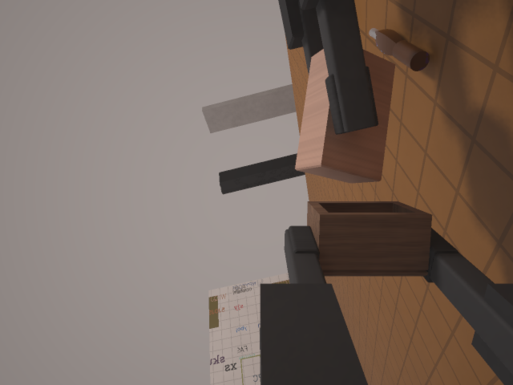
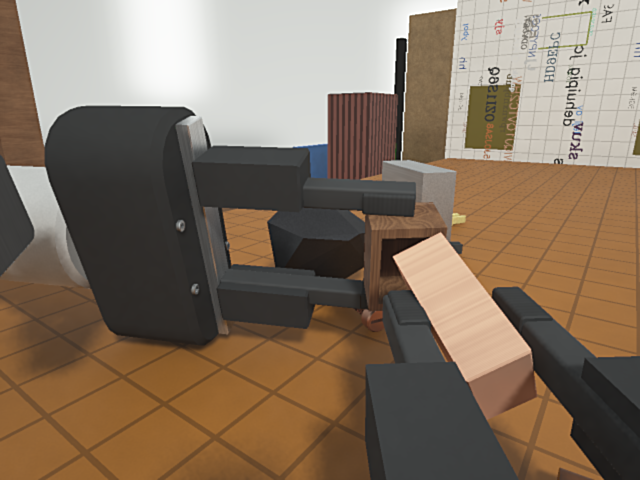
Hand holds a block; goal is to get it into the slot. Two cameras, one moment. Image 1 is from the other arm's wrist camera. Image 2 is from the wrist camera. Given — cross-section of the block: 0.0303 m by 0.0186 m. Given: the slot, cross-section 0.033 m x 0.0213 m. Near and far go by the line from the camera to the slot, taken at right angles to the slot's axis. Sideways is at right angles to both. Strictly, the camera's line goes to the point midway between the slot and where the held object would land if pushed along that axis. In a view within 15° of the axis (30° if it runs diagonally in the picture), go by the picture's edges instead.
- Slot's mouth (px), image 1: [363, 207]
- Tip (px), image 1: [337, 175]
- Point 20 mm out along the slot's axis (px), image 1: [365, 158]
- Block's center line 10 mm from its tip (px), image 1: [340, 152]
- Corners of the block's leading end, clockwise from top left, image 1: [296, 170], [321, 166], [378, 181], [350, 183]
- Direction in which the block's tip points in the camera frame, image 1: [-0.16, 0.98, -0.09]
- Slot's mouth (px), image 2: [405, 272]
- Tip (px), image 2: [426, 269]
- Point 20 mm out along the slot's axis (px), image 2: [415, 302]
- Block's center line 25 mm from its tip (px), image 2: [458, 319]
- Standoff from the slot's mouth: 12.5 mm
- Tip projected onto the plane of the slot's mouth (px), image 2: [418, 251]
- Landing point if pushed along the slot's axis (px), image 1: [336, 205]
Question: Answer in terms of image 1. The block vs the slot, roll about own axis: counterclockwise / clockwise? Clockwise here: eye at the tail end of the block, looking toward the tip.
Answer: Counterclockwise
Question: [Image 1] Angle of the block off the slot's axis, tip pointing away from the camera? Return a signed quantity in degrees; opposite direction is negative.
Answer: -15
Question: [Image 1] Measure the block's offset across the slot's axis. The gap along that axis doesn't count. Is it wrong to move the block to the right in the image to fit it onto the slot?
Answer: No
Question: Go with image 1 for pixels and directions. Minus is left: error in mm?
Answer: -10.8 mm
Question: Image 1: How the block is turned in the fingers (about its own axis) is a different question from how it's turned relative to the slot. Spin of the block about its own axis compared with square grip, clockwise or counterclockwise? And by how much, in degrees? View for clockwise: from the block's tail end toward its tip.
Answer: 23 degrees counterclockwise
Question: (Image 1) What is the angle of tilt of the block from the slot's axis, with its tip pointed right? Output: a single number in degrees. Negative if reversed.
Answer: -5
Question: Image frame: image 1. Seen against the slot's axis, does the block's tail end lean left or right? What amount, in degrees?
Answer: 5 degrees right
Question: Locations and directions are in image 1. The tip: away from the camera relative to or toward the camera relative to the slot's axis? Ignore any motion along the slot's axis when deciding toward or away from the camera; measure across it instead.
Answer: Away
